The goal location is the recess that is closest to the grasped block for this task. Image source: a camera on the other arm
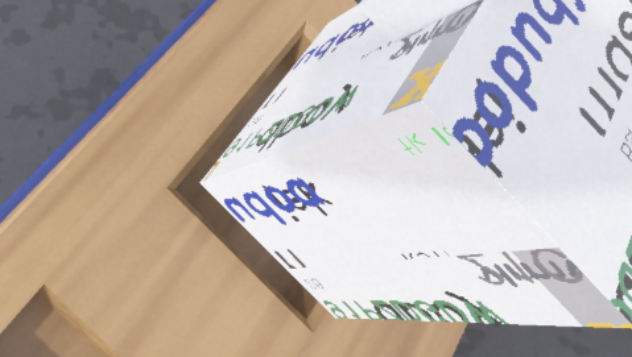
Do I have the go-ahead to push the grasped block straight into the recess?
Yes. It's lined up and straight, so slide it straight in.
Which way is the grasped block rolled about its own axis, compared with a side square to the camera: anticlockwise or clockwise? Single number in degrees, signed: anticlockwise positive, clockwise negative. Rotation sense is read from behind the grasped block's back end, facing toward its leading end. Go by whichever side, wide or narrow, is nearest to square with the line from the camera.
31
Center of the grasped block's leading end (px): x=331, y=159
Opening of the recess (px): x=309, y=164
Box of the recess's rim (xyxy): [179, 30, 417, 320]
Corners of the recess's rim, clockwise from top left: x=308, y=30, x=417, y=145, x=312, y=320, x=179, y=187
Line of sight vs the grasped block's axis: 39 degrees
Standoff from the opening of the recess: 8 mm
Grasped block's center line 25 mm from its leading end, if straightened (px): x=412, y=133
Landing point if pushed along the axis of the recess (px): x=310, y=165
